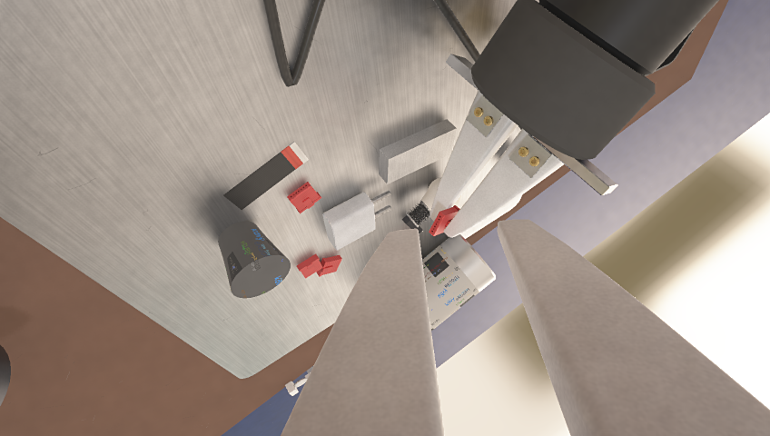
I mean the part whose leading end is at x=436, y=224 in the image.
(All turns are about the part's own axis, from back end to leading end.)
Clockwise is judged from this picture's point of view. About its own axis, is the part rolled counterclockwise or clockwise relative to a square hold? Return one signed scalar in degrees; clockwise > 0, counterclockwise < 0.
-6
